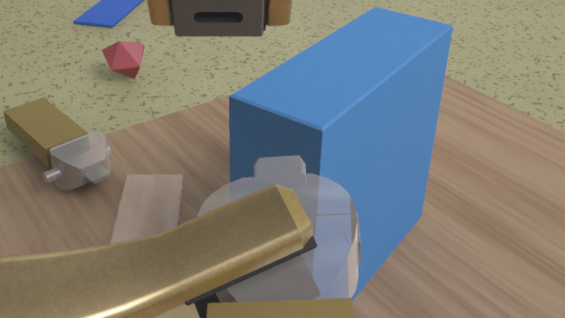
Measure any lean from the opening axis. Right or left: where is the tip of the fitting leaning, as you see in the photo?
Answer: right
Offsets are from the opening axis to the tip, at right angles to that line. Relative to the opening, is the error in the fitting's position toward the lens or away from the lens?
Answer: Away from the lens
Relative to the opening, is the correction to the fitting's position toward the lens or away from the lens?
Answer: Toward the lens
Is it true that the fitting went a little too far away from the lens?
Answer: Yes
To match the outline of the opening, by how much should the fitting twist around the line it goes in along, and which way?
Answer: Clockwise, 8°.
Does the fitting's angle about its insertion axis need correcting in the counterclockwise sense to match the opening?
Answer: No.
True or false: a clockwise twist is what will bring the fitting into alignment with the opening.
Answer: True
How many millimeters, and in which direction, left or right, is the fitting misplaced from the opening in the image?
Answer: 10.4 mm, right
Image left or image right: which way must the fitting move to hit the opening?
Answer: Image left
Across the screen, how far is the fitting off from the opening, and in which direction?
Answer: 10.4 mm to the right
